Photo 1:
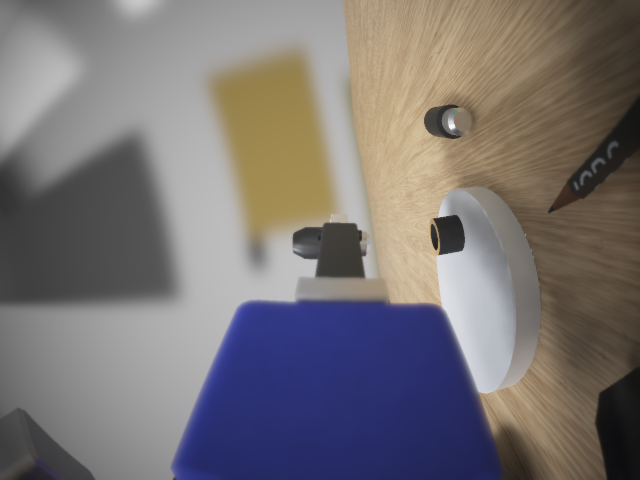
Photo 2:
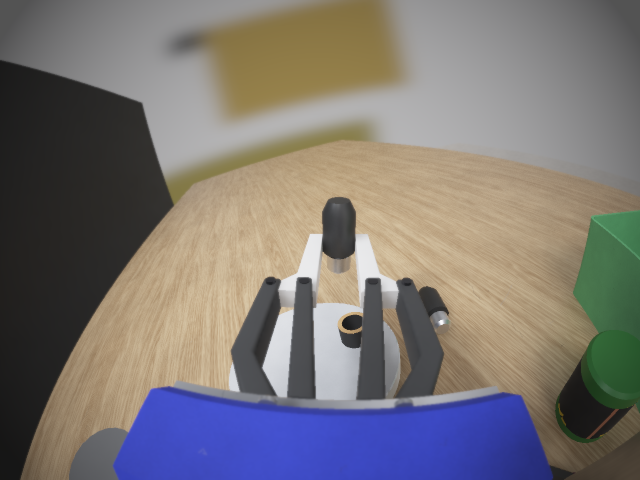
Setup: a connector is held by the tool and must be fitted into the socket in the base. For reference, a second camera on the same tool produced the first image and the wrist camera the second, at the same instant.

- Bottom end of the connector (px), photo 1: (369, 244)
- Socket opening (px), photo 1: (434, 237)
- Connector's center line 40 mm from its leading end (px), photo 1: (303, 243)
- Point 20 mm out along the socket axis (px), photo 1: (400, 242)
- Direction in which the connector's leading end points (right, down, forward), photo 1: [1.00, 0.02, -0.06]
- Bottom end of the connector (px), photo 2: (338, 269)
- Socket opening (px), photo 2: (352, 322)
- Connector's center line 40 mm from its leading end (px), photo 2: (339, 209)
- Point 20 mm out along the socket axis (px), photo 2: (348, 299)
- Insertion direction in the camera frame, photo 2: [0.22, 0.88, 0.42]
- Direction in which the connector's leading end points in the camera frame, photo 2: [0.03, 0.90, 0.44]
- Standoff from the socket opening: 37.8 mm
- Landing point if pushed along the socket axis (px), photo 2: (348, 313)
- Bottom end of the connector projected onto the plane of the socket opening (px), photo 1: (429, 234)
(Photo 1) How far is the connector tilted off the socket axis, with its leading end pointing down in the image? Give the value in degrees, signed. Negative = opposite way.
10
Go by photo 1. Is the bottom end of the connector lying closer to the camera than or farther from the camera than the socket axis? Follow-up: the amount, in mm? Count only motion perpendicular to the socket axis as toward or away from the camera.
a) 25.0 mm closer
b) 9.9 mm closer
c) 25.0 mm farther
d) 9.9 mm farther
d
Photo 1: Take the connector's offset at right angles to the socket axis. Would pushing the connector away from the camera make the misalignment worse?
Yes
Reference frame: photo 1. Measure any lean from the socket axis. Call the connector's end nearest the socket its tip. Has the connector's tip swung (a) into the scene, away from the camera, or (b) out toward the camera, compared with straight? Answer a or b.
a
